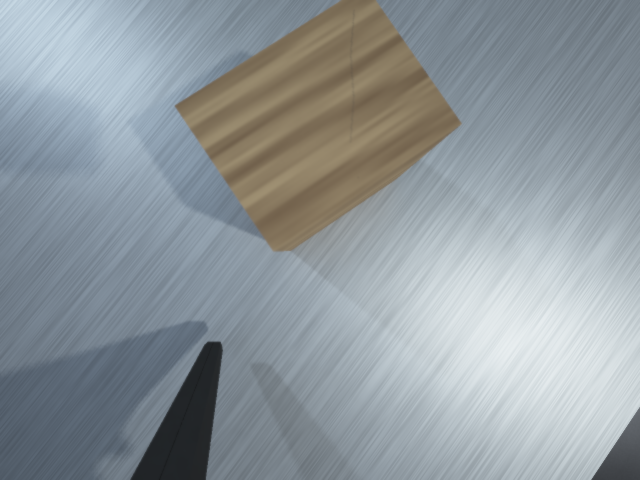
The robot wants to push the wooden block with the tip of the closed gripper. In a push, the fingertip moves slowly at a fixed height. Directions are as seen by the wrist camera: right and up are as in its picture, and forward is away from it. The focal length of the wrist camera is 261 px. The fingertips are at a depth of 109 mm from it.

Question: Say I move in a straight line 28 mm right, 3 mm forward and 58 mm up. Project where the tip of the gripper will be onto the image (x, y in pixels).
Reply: (283, 204)

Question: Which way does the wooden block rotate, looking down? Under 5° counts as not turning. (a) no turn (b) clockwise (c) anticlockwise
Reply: a

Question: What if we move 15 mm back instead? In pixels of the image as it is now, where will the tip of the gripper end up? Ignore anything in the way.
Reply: (197, 360)

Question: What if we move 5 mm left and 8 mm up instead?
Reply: (202, 324)

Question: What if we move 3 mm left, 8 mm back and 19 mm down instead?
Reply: (200, 401)
